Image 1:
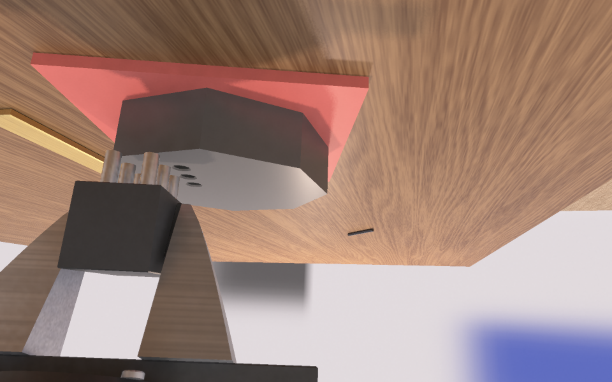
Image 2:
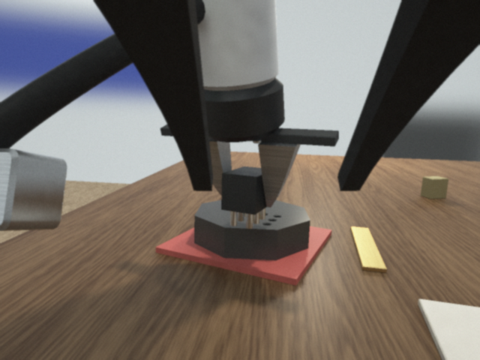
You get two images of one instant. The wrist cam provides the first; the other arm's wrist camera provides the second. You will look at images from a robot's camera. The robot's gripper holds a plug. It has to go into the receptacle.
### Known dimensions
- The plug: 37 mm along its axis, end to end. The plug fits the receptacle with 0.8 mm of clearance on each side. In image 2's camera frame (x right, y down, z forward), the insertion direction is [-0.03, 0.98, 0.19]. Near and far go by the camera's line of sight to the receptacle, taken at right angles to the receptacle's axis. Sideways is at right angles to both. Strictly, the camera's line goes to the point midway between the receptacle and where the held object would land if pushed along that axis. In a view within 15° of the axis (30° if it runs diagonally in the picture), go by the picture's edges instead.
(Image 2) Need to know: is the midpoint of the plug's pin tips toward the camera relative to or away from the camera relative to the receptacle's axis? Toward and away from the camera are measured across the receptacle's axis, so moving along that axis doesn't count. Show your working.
Image 2: leading end at (248, 221), receptacle at (265, 218)
Image 1: leading end at (146, 165), receptacle at (174, 176)
Let g be the gap along the axis, d the offset away from image 2's camera, and s the offset to the right in image 2
s ≈ -13.0 mm
In image 2 it looks -2.6 mm out along the axis: 0.96 g + 0.29 d + 0.01 s = -2.6
In image 1 it looks -9.5 mm across the axis (right is positive): 0.63 d - 0.78 s = -9.5
Solving: g = 6.8 mm, d = -31.2 mm
Answer: Toward

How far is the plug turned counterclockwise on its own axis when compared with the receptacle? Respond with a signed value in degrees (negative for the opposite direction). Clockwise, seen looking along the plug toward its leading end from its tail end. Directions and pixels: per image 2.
1
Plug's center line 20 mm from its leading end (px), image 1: (137, 222)
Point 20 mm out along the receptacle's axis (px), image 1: (167, 221)
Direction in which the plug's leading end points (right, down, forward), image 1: [0.04, -0.96, 0.27]
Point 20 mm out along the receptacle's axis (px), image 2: (266, 194)
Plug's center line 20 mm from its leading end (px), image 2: (249, 194)
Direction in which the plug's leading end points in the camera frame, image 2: [-0.03, 0.98, 0.19]
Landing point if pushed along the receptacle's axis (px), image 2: (247, 230)
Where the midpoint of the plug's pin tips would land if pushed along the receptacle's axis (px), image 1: (149, 147)
